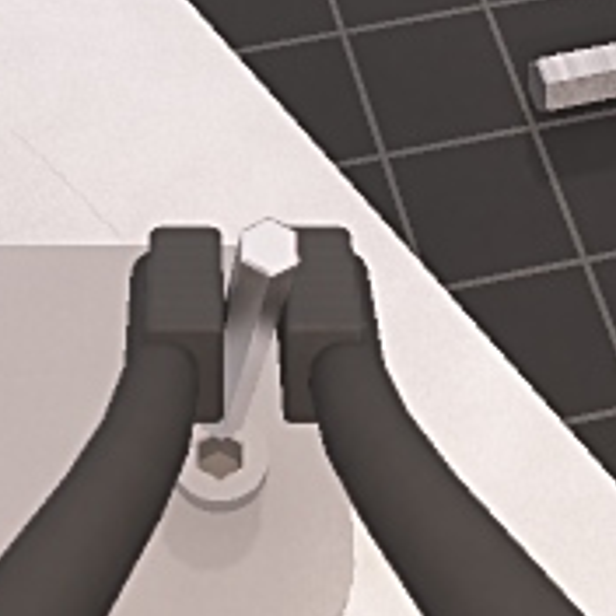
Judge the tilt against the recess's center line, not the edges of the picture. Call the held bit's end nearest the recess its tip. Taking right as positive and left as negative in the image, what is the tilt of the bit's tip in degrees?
-4°
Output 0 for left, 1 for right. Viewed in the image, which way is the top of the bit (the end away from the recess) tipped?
1
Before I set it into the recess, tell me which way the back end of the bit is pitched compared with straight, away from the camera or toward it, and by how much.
Toward the camera by 7°
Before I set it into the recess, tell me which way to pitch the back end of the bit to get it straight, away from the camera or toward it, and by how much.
Away from the camera by 7°
